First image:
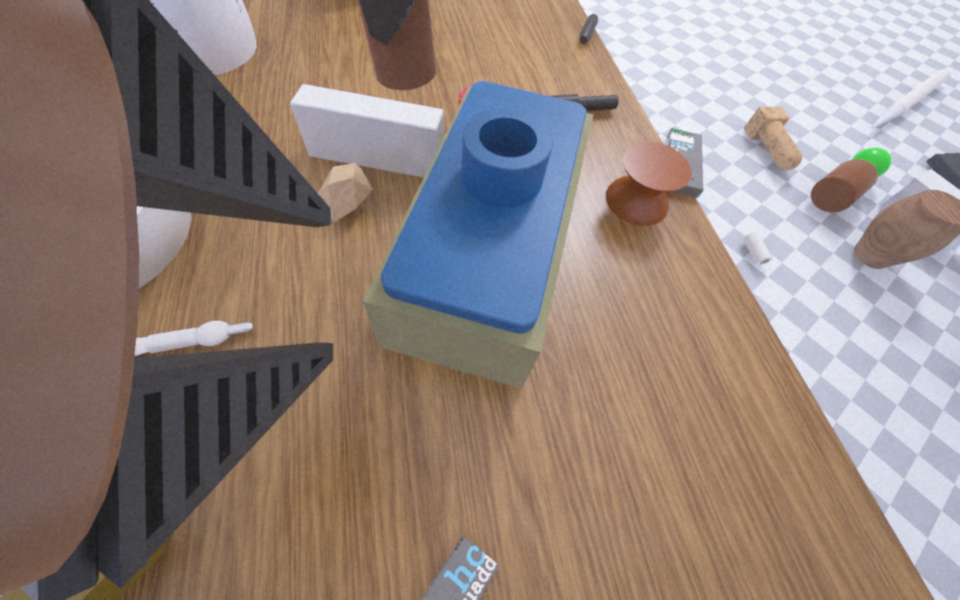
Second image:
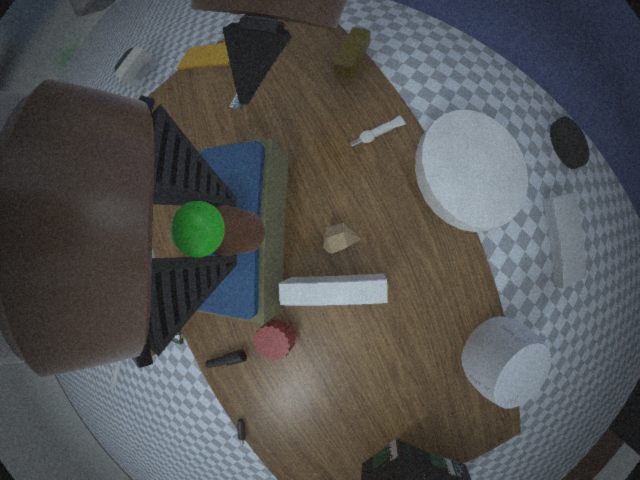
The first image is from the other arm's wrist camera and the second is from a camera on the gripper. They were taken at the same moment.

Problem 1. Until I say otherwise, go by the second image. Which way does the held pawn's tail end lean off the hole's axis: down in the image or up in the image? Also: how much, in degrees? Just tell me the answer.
1 degree down
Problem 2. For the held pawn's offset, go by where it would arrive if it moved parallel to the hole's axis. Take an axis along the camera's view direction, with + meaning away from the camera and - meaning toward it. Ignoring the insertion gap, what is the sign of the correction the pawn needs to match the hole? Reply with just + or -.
+
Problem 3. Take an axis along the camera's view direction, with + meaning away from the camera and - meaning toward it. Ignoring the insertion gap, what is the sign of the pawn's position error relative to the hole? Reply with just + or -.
-
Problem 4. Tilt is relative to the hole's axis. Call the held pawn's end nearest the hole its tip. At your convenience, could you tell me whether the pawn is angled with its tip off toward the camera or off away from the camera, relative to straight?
Away
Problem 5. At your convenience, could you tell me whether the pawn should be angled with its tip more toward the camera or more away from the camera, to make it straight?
Toward
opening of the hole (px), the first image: [508, 136]
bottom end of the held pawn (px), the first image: [406, 74]
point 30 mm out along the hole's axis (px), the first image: [521, 52]
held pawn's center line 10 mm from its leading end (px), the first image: [401, 42]
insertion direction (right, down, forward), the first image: [-0.07, 0.49, 0.87]
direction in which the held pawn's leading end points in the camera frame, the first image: [0.03, 0.54, 0.84]
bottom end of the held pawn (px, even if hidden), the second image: [246, 232]
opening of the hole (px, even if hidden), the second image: [203, 228]
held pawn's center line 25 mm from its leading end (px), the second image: [223, 230]
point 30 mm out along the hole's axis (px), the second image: [169, 225]
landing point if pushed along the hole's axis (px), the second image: [257, 233]
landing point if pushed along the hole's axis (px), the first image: [409, 109]
